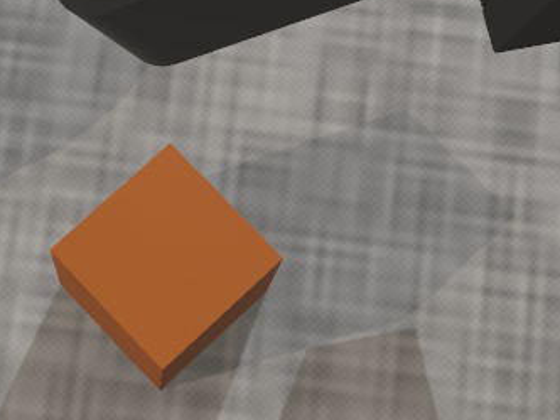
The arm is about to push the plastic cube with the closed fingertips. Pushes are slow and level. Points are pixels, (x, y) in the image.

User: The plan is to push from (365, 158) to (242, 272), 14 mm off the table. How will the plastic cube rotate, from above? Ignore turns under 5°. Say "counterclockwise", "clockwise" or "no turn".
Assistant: clockwise
